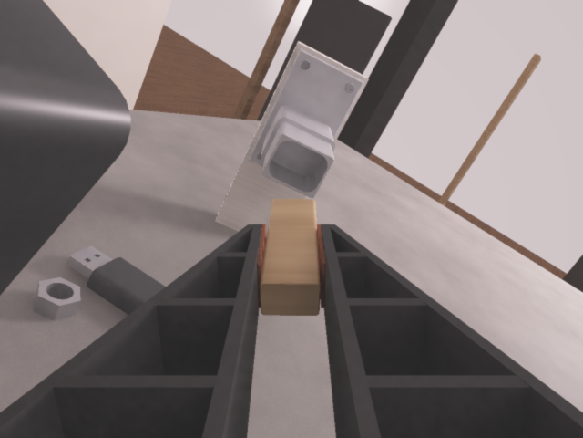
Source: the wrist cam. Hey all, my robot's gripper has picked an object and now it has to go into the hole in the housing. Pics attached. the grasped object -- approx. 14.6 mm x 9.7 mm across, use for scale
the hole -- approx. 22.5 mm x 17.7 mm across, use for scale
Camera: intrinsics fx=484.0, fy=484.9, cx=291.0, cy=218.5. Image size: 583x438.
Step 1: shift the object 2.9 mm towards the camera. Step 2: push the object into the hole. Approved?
No. Tilt the object's tail end 2 degrees towards the camera, pivoting on its leading end. Twist it 26 degrees clockwise, as seen from its tail end. Then make that move, and slide it straight in.
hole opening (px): (298, 166)
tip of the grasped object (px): (293, 211)
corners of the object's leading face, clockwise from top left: (271, 198), (315, 198), (314, 224), (272, 224)
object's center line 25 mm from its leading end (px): (292, 247)
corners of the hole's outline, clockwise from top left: (282, 136), (331, 160), (312, 195), (264, 173)
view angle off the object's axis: 25 degrees
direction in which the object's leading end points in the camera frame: [0.02, -0.43, 0.90]
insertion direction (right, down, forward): [0.01, -0.39, 0.92]
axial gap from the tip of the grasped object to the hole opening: 42.2 mm
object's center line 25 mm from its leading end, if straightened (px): (293, 244)
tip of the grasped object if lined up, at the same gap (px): (298, 203)
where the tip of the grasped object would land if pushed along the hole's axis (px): (293, 173)
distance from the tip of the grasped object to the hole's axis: 3.4 mm
